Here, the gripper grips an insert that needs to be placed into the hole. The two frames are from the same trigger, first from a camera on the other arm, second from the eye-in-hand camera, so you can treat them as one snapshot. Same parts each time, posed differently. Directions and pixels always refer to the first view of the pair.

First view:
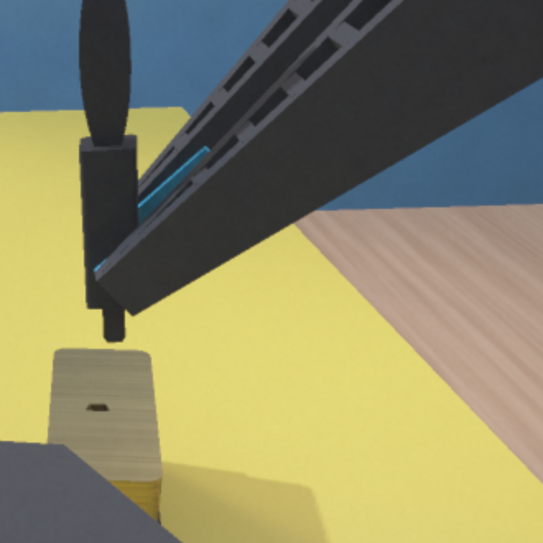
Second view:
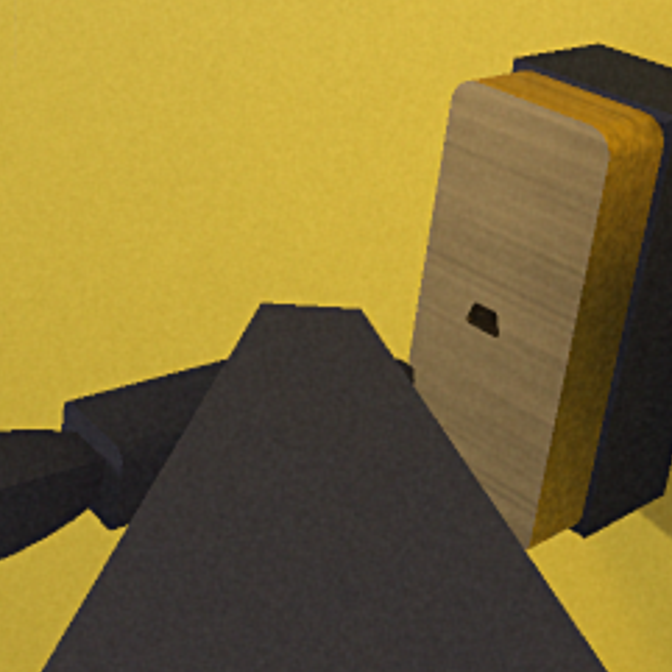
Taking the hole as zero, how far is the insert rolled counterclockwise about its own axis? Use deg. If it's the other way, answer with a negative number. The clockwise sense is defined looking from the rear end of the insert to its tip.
-2
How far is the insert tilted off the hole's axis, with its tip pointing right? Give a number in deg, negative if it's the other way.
+5
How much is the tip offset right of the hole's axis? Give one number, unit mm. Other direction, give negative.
+2.7

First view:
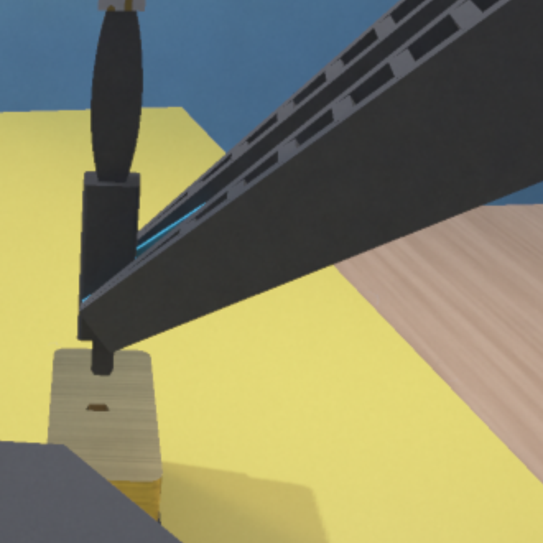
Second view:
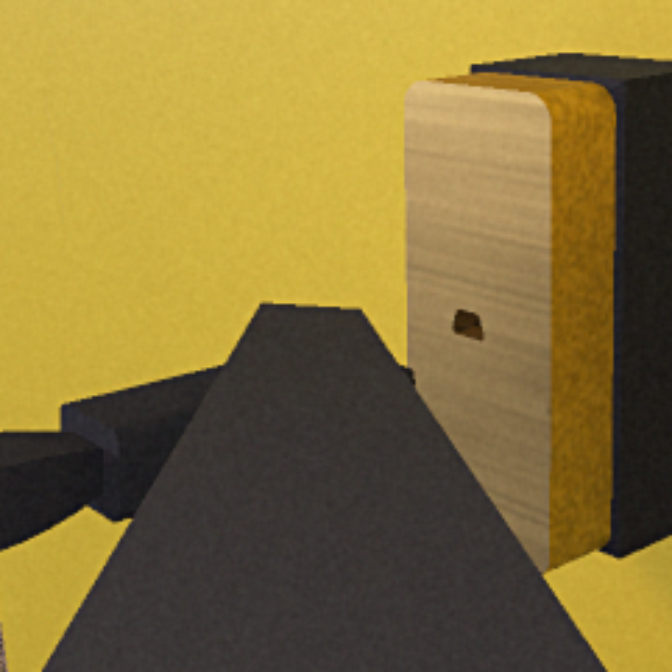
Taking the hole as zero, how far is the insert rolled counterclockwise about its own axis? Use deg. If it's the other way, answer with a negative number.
-2
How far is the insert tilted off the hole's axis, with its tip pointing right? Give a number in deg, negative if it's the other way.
0
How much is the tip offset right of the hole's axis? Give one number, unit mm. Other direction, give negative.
+0.4

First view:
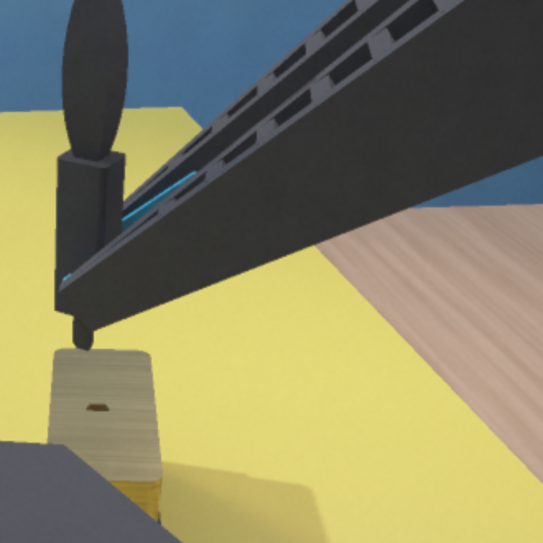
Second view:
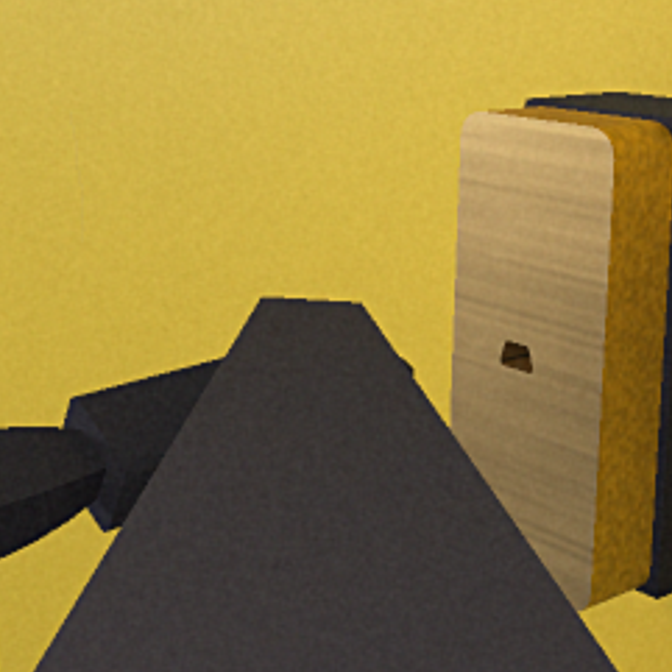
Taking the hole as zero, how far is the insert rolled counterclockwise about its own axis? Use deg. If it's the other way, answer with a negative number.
-28
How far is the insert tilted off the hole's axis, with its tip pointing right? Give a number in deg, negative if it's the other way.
0
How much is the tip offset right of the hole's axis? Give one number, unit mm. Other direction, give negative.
-3.5

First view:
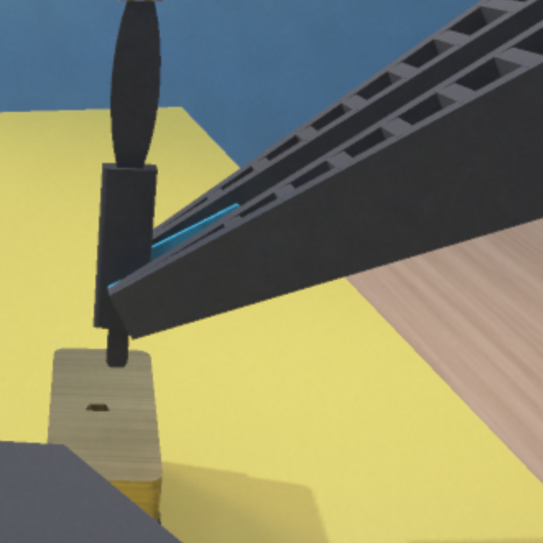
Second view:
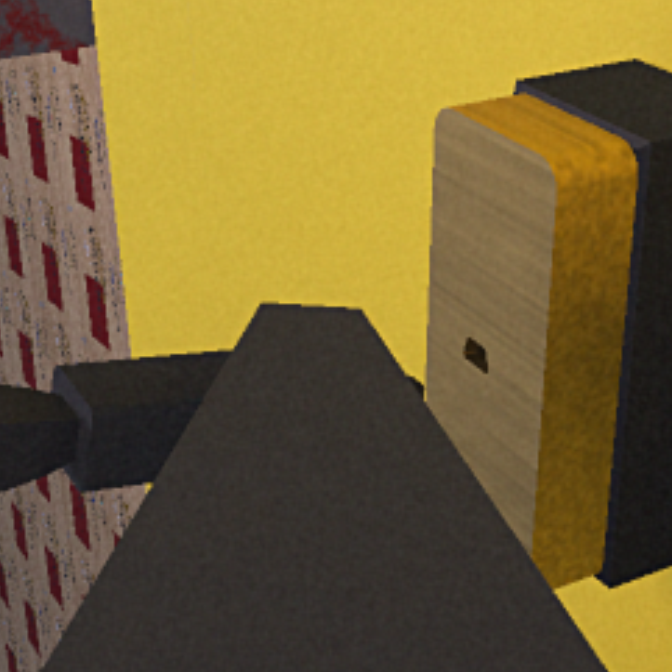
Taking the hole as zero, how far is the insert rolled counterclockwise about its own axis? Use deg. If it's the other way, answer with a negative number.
-1
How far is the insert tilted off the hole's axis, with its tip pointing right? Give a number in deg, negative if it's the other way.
0
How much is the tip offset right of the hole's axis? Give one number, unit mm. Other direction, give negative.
+3.4

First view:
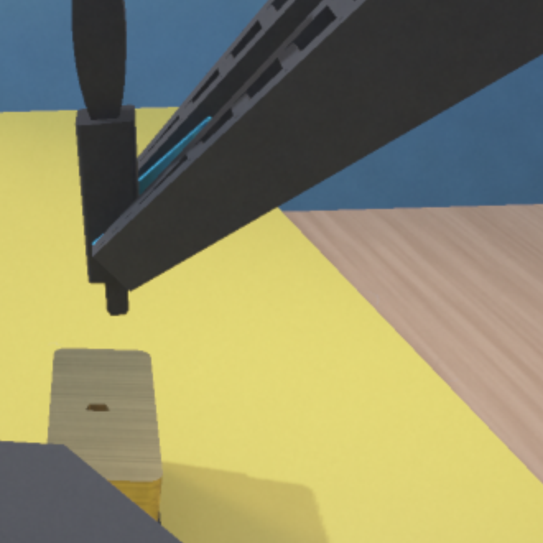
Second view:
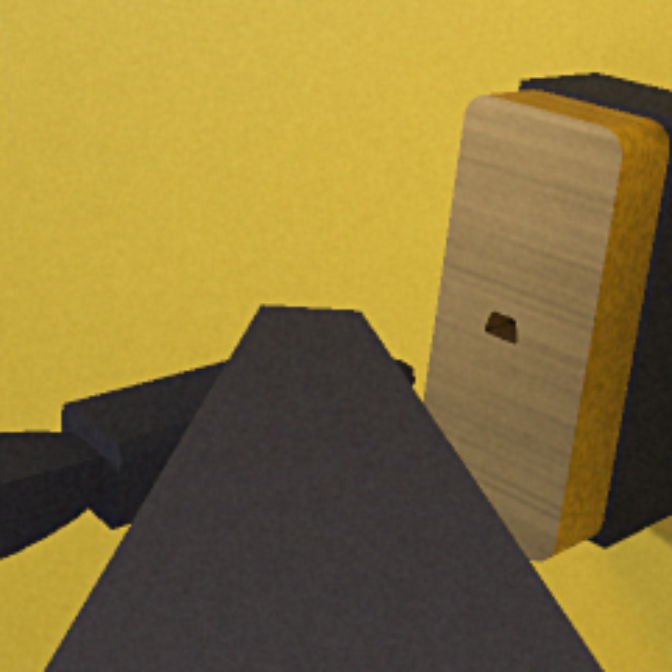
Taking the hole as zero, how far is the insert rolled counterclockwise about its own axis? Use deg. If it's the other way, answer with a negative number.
-2
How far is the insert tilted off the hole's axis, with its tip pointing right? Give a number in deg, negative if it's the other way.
+6
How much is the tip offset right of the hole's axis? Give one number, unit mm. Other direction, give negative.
+3.2

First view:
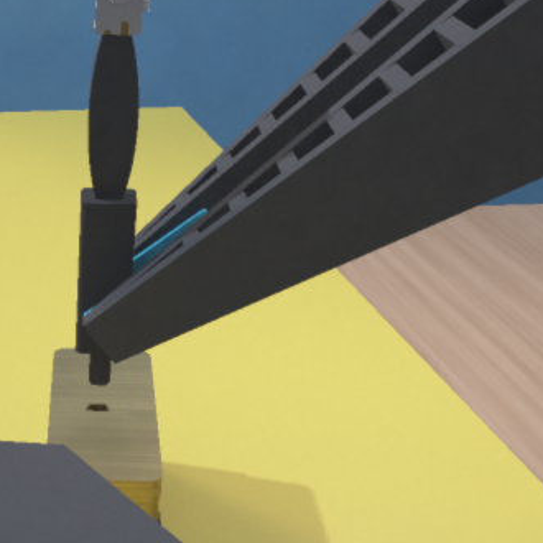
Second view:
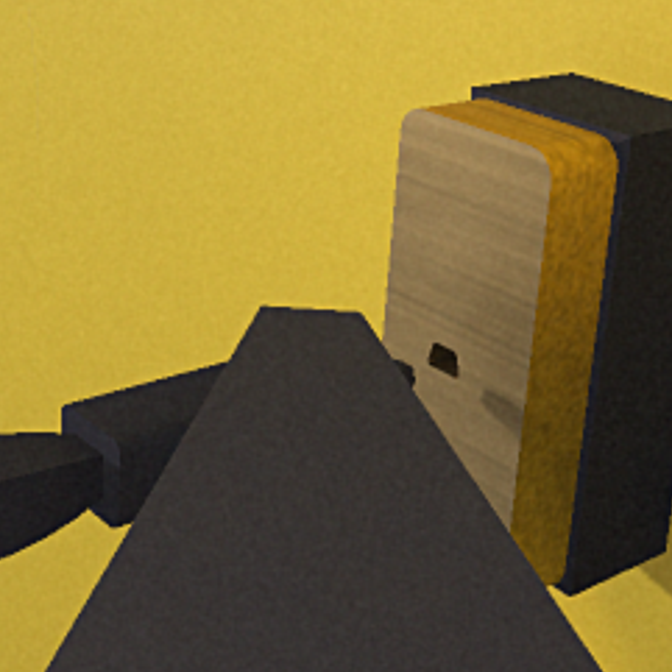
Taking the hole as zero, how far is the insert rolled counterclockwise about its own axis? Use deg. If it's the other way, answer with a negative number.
0
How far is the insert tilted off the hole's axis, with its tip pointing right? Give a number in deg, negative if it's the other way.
0
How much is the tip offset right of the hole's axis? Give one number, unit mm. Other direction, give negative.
0.0
